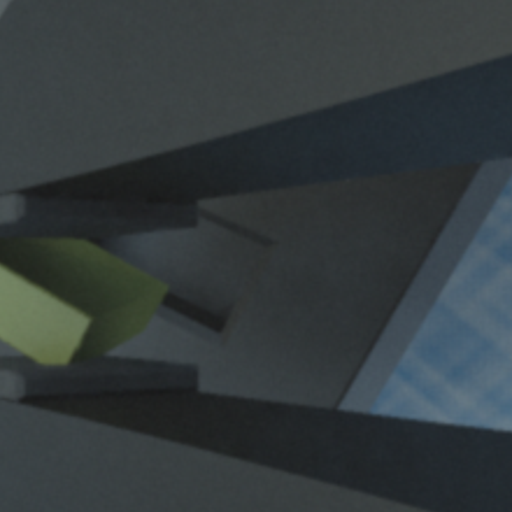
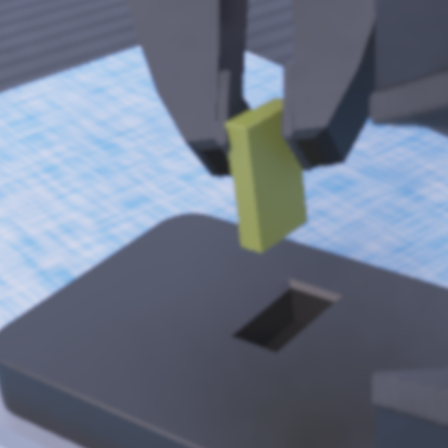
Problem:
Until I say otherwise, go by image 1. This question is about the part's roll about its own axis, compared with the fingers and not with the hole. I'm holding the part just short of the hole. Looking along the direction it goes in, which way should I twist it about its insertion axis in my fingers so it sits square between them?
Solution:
Counterclockwise
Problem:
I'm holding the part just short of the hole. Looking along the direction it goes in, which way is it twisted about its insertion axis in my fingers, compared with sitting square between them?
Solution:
Clockwise
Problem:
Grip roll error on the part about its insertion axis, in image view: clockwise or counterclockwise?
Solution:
clockwise
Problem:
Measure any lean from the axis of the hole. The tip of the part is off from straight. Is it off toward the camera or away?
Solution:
away
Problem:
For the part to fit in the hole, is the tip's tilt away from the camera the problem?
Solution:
Yes
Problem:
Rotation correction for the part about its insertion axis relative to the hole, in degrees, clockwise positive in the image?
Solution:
-3
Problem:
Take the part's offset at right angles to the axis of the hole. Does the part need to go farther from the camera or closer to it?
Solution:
Closer to the camera, by 2 mm.
